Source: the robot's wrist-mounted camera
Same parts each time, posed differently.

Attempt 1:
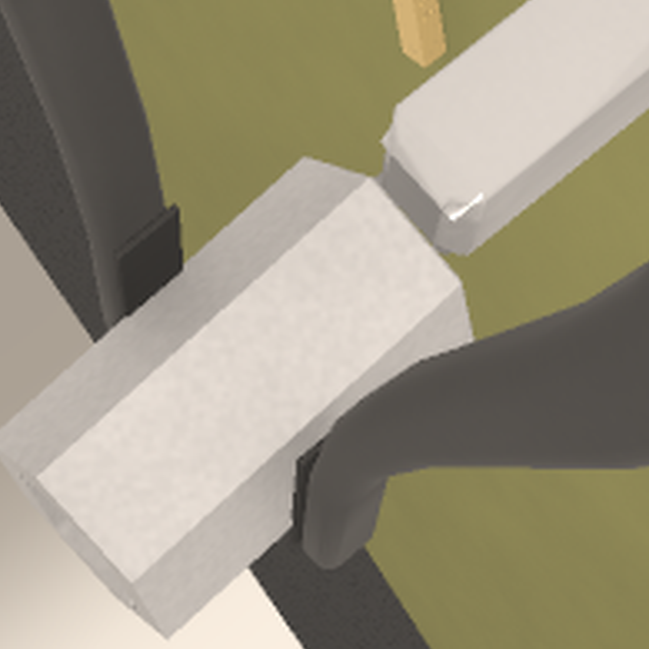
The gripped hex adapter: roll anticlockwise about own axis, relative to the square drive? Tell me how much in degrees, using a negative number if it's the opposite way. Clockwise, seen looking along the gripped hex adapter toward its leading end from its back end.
18
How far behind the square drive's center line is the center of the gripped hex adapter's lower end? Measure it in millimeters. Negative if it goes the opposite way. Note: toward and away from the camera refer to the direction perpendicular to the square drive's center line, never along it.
2.5
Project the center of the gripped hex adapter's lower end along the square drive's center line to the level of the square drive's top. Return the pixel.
(421, 233)

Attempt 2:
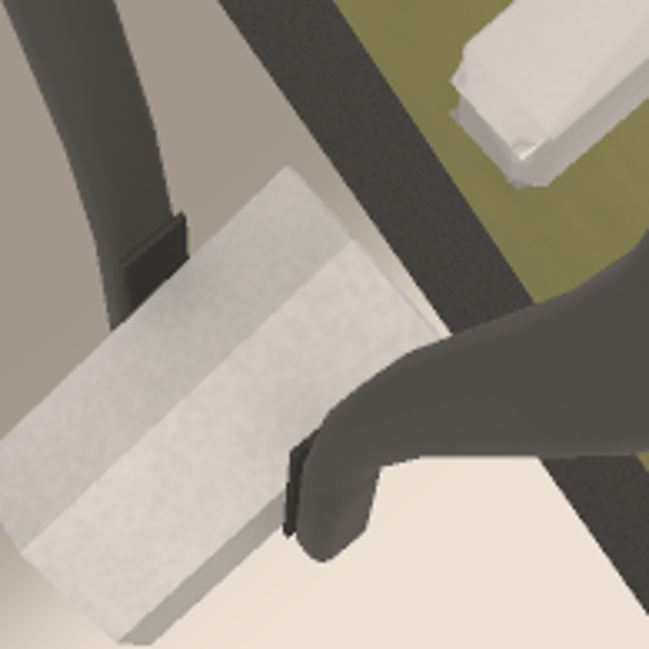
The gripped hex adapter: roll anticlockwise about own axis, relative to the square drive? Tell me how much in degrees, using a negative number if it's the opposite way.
0
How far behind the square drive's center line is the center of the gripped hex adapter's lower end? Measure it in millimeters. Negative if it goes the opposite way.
-2.8
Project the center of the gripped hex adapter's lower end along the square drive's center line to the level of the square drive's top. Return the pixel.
(509, 150)

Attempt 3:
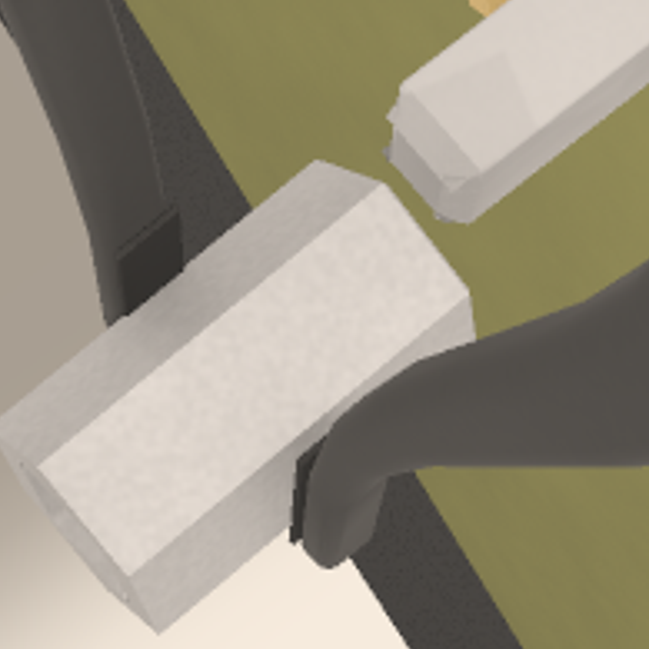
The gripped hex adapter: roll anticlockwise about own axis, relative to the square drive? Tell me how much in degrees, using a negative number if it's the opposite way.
17
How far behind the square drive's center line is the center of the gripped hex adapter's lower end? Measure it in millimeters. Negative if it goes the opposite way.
-7.4
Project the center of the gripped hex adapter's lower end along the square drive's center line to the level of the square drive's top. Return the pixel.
(479, 201)

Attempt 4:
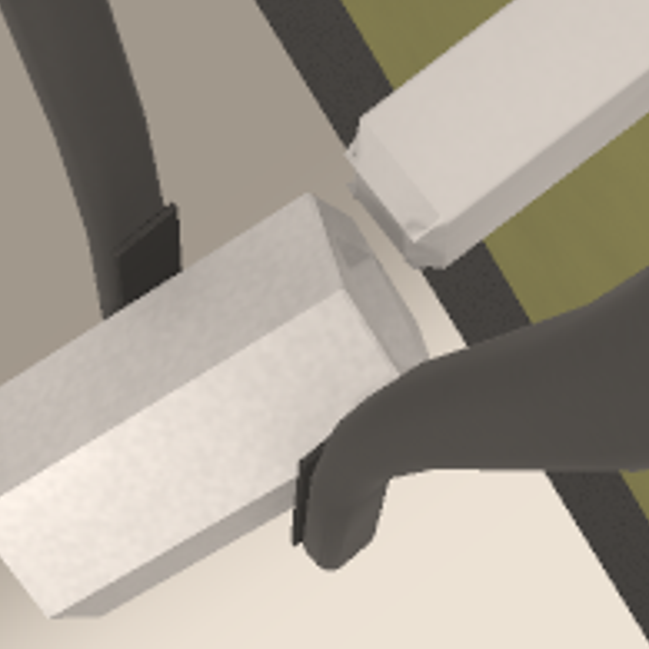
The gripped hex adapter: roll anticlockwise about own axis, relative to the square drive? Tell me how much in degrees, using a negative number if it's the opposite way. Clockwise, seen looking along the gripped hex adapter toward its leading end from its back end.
0
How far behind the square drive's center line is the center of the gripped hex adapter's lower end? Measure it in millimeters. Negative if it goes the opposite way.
2.0
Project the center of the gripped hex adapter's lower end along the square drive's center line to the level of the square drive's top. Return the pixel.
(419, 279)

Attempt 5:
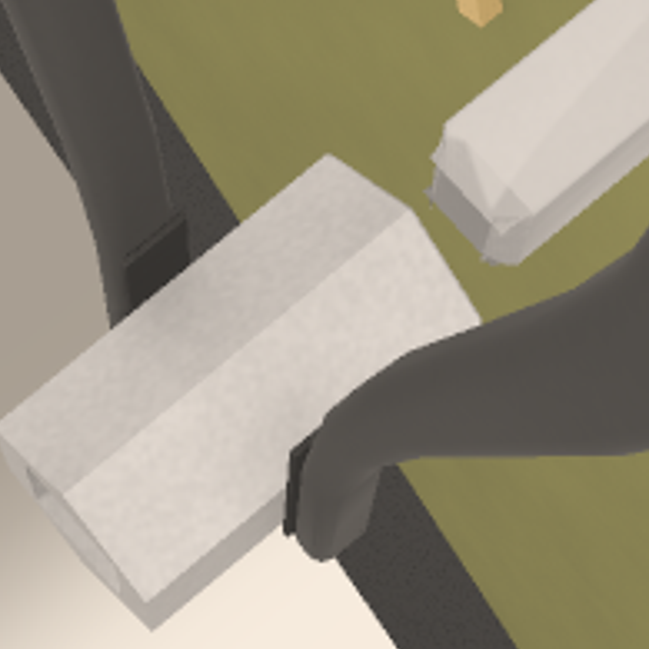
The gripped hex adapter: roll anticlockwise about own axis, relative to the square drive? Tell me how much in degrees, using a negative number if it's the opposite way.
0
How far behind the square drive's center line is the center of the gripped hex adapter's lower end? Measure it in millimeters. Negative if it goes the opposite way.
0.0
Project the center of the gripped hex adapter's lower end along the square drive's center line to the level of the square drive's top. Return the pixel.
(461, 212)

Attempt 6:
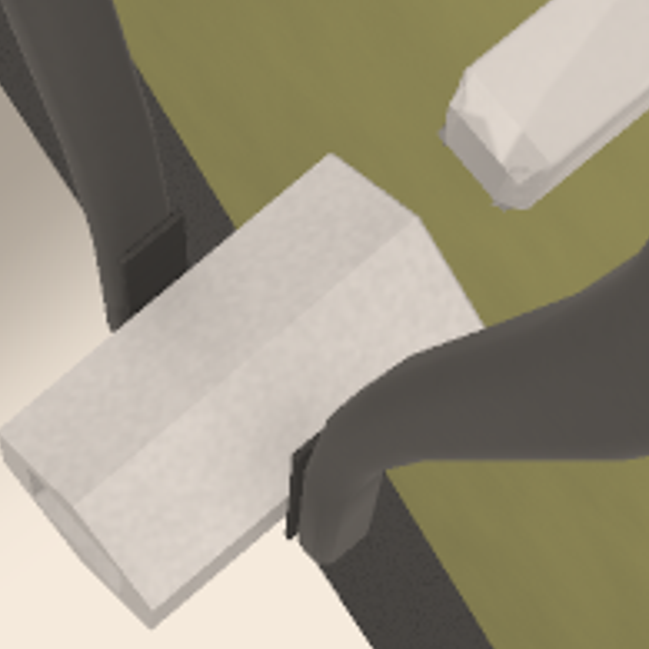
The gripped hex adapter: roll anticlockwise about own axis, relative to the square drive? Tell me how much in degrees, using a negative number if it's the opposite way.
1
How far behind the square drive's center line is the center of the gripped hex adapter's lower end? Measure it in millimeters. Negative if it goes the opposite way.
-1.0
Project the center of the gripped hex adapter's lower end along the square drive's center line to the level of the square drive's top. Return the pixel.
(499, 179)

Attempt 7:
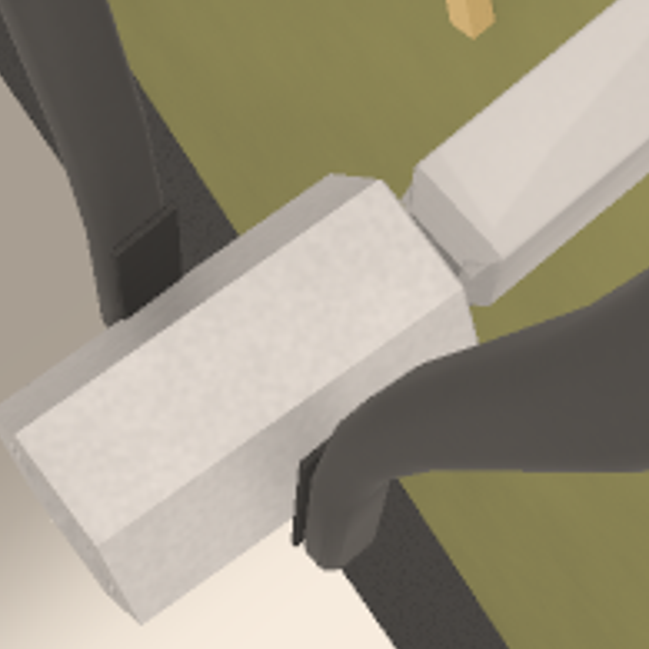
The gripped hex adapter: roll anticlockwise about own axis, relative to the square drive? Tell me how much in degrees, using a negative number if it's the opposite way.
28
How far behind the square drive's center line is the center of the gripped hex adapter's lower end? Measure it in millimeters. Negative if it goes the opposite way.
-0.1
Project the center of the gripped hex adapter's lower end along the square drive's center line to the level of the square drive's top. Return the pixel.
(433, 255)

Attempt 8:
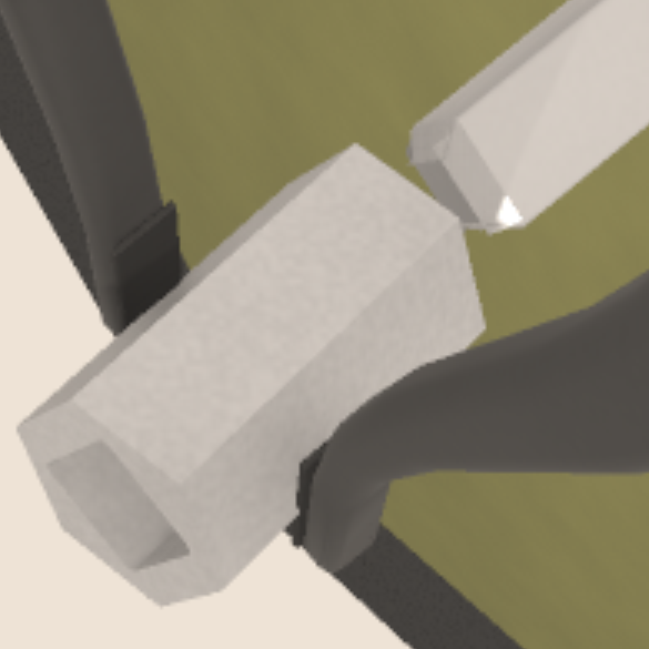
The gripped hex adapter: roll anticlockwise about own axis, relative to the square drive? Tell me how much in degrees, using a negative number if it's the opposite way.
4
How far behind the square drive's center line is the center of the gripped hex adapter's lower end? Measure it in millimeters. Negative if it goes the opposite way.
1.2
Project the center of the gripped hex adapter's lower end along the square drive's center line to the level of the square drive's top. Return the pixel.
(448, 203)
